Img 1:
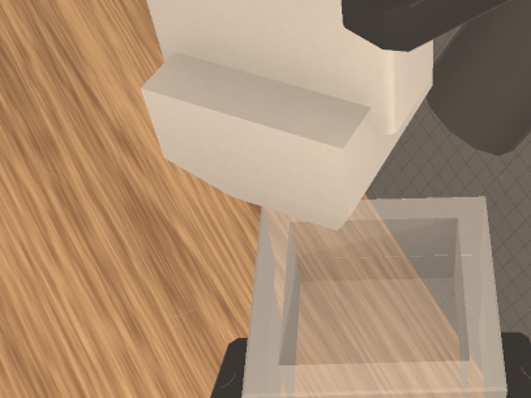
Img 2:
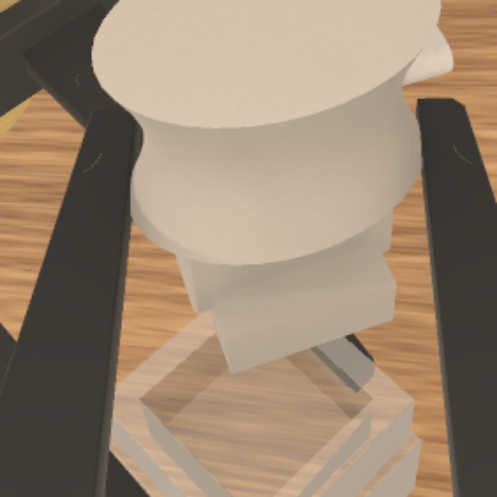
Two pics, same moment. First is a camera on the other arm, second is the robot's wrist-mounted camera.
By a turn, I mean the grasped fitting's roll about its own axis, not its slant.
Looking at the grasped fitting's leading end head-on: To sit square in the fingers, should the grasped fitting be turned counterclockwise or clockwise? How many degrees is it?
counterclockwise, 19°
